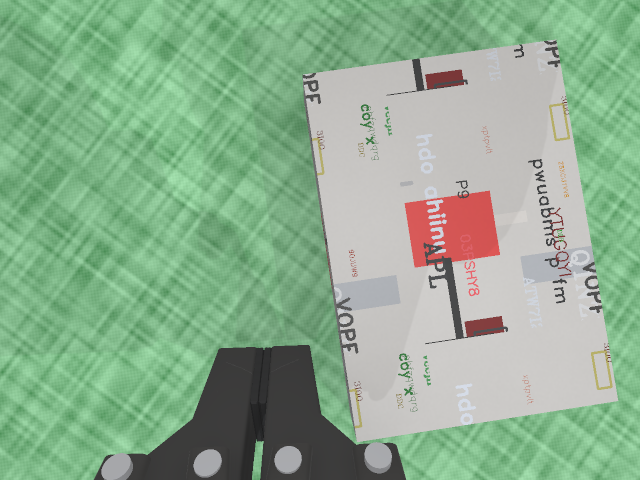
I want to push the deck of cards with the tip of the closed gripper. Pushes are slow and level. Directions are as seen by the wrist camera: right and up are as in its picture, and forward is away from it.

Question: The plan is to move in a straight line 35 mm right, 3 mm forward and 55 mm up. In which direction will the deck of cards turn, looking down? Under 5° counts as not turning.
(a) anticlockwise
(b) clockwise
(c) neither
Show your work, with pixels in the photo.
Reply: The push goes from (266, 366) to (409, 137).
In the photo, it goes mostly up.
The center of mass is at (447, 237).
The push's line passes left of the center of mass.
Pushing up, left of the center of mass, turns it clockwise.
Answer: b

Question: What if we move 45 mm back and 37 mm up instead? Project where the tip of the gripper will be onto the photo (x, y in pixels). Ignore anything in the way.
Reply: (221, 189)

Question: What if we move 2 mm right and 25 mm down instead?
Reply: (273, 473)

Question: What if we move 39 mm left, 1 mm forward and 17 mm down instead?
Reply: (104, 435)
